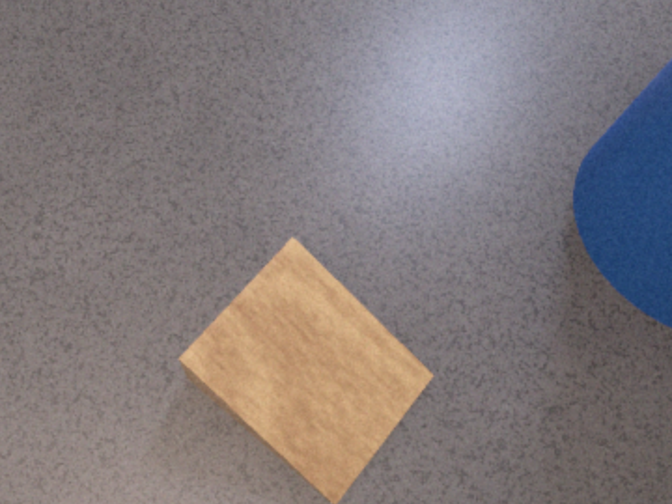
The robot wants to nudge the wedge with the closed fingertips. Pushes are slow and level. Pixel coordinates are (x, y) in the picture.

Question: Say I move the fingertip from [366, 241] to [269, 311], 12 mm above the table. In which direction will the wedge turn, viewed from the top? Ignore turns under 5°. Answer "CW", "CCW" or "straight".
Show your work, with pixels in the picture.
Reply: In the picture, it goes mostly left.
The center of mass is at [292, 356]. Projected to the push's height, it's at [293, 351].
The push's line passes above the center of mass.
Pushing left, above the center of mass, turns it counterclockwise.
Answer: CCW
